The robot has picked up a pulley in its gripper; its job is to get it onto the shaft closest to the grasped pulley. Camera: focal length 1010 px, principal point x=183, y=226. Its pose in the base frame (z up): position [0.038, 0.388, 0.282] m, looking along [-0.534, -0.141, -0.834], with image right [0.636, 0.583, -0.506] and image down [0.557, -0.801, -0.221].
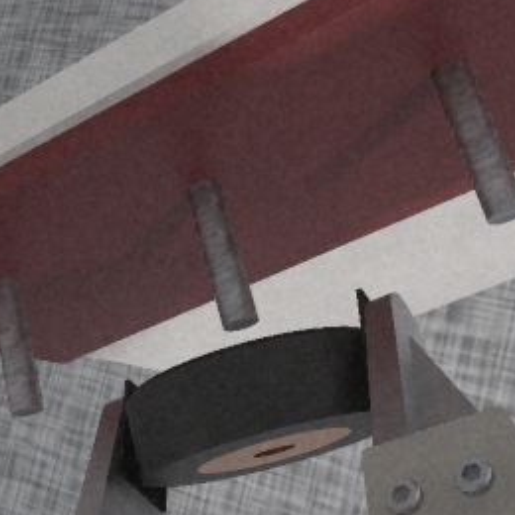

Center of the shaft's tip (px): x=241, y=324
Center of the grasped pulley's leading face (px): x=252, y=371
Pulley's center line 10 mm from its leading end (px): x=270, y=435
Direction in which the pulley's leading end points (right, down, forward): [-0.23, -0.90, 0.36]
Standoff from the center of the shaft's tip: 7.4 mm
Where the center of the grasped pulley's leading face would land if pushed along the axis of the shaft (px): x=240, y=325
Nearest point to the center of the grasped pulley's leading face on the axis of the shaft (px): x=253, y=370
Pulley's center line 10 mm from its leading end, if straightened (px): x=270, y=435
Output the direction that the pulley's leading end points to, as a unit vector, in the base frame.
[-0.84, 0.54, 0.02]
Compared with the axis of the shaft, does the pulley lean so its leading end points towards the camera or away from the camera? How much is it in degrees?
Towards, 1.4°
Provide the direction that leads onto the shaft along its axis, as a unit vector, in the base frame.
[-0.85, 0.53, 0.00]
